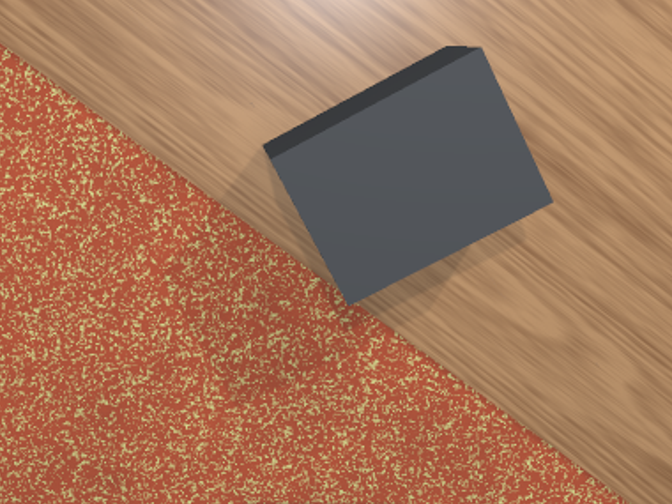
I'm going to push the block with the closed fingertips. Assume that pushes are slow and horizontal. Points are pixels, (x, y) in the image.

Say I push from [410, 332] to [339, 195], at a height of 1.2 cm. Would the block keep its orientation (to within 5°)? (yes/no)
no

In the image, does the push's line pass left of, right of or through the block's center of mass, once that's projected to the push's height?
Left of it

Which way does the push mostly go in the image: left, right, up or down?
up
